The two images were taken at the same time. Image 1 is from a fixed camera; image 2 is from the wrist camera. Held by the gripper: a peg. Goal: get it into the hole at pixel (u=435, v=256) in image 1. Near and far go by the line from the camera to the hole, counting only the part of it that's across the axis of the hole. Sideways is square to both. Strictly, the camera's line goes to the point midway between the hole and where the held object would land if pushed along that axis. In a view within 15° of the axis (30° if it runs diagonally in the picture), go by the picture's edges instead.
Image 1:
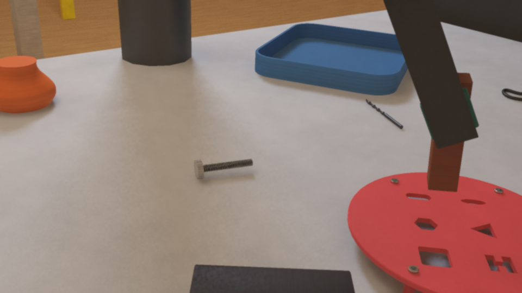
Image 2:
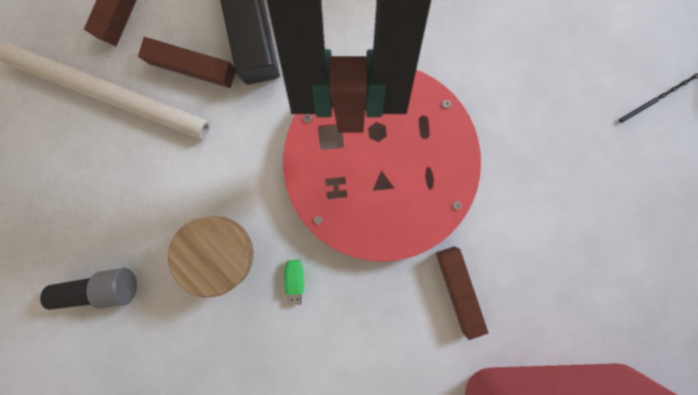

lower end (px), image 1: (441, 184)
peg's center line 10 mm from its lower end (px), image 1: (444, 165)
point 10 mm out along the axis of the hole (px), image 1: (439, 239)
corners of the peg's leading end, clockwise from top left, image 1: (426, 176), (454, 178), (457, 192), (428, 189)
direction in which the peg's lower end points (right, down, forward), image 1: [0.04, 0.89, 0.45]
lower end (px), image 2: (350, 120)
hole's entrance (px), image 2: (330, 136)
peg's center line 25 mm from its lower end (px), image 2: (349, 101)
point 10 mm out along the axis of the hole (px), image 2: (329, 133)
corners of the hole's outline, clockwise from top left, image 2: (317, 125), (341, 123), (344, 147), (319, 150)
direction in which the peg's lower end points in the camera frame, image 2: [0.02, 0.08, 1.00]
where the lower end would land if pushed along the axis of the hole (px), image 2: (350, 132)
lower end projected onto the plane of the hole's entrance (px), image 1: (428, 241)
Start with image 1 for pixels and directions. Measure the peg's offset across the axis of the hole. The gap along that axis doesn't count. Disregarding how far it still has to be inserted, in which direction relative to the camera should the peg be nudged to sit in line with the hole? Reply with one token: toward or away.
toward
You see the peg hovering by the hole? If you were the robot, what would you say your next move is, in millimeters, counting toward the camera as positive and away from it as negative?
+11 mm
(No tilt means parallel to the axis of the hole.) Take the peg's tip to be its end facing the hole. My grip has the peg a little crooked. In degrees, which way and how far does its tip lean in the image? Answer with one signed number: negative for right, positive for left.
-4°
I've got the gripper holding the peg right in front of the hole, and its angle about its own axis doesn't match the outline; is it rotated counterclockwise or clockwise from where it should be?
It's rotated 6° clockwise from where it should be.
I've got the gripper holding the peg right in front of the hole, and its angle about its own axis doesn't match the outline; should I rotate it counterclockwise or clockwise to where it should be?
Rotate it 6° counterclockwise.
